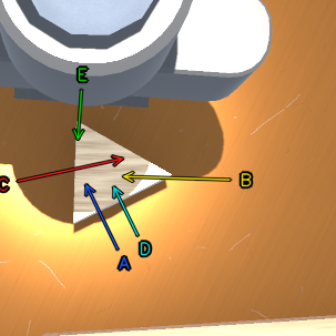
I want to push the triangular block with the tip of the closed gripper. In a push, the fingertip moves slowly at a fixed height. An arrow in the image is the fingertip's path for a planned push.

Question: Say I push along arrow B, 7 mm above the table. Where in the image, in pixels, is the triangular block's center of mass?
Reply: (106, 175)

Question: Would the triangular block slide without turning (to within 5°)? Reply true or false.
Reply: true
